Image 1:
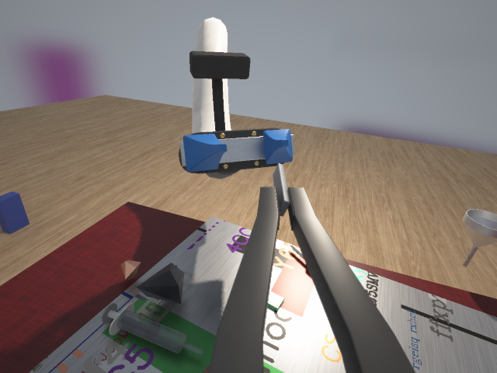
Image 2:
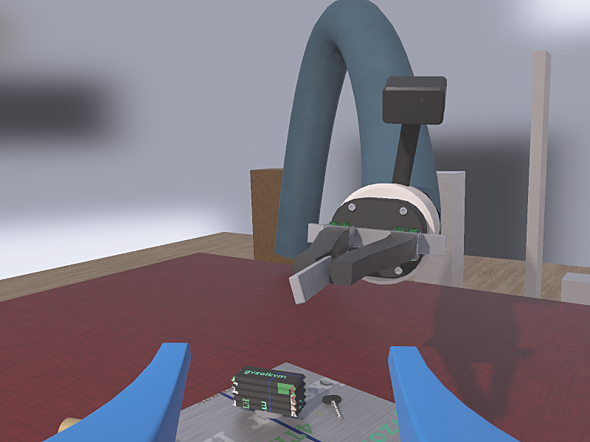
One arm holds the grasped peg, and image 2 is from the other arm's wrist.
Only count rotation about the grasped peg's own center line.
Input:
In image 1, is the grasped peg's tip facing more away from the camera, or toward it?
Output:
away
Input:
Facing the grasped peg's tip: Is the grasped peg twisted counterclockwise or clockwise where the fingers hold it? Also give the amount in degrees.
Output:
counterclockwise, 19.5 degrees
